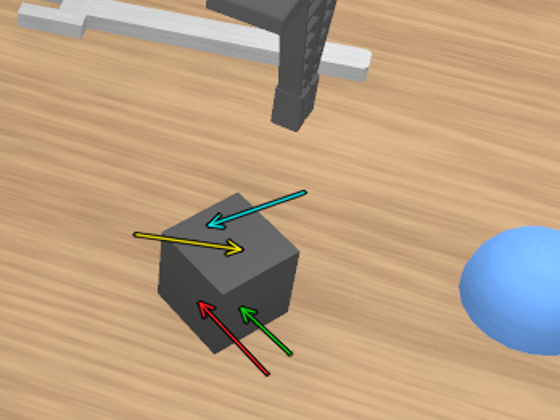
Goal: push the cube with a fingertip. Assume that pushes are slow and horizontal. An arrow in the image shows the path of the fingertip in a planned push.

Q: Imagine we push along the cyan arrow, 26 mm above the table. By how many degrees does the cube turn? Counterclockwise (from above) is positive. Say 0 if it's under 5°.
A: 37

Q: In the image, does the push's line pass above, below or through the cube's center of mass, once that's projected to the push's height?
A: Above it

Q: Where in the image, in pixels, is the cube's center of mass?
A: (226, 272)

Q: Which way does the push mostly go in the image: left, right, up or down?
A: left

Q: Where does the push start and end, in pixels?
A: From (304, 192) to (209, 225)
